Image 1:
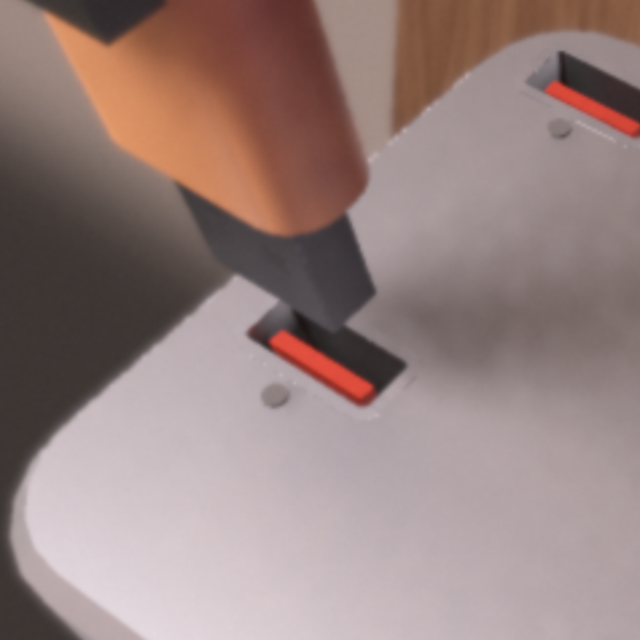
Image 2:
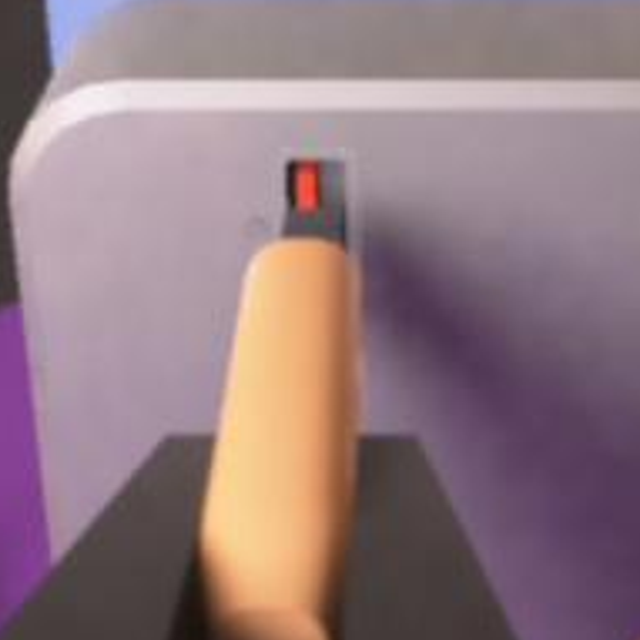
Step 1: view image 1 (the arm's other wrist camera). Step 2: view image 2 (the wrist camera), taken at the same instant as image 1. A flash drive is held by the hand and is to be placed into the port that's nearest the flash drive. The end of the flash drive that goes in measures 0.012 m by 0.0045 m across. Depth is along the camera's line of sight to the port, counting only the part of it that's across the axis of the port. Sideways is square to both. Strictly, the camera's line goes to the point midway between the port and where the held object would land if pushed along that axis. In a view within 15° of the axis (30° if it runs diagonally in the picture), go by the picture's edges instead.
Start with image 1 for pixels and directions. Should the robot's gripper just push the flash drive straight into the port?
Yes. It's lined up and straight, so guide it straight in.
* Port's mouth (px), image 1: x=326, y=349
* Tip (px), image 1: x=295, y=277
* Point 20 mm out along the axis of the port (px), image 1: x=241, y=157
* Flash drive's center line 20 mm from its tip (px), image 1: x=196, y=52
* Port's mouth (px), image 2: x=317, y=226
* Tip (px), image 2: x=313, y=272
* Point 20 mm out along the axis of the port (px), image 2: x=304, y=346
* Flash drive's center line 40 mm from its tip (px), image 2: x=283, y=590
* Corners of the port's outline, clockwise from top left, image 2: x=284, y=159, x=346, y=159, x=348, y=291, x=288, y=291
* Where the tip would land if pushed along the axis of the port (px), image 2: x=318, y=226
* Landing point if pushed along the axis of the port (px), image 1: x=326, y=348
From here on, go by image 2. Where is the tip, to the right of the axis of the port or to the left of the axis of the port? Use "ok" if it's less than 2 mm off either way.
ok
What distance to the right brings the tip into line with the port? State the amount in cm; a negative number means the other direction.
-0.01
